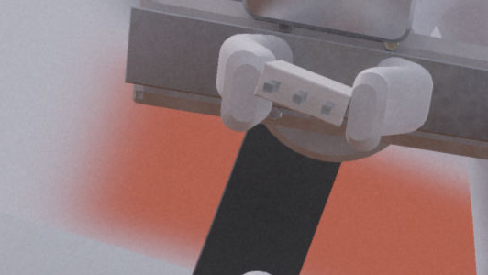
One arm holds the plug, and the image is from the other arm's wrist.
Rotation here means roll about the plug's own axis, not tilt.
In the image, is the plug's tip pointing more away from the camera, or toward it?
Toward
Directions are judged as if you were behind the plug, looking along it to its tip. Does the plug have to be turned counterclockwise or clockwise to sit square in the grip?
Clockwise
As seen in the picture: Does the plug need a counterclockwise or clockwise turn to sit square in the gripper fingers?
Counterclockwise
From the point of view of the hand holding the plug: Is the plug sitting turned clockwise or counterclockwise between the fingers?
Counterclockwise
